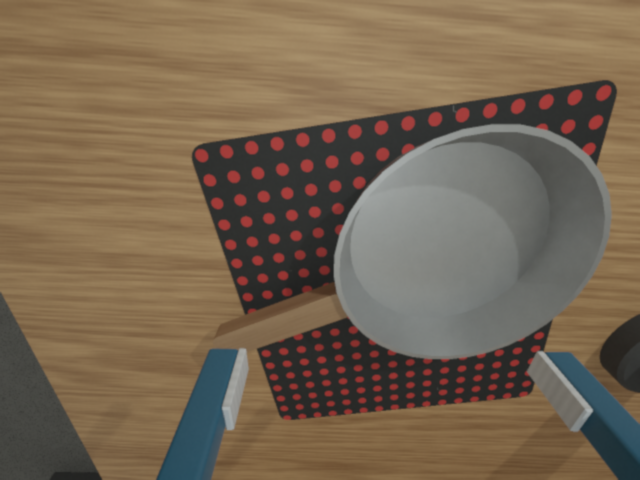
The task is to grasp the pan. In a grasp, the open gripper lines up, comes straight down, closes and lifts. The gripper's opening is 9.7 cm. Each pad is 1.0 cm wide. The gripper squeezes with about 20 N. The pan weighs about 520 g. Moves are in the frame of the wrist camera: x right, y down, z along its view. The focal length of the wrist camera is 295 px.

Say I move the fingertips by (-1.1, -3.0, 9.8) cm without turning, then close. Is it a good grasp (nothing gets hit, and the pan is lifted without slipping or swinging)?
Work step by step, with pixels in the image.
Open fingertips: (267, 254) and (411, 256)
Their height above the table: 1.6 cm
Way in: clear.
The fingers overlap it by 1.8 cm from their tips.
Width at the pads: 0.9 cm
Once gripped, the pads press on it about 10° from head-on.
Weight: about 520 g
Center of mass: (440, 251), 7.1 cm horizontally from the middle of where it's gripped
That's more twist than the pads can resist.
Answer: No.
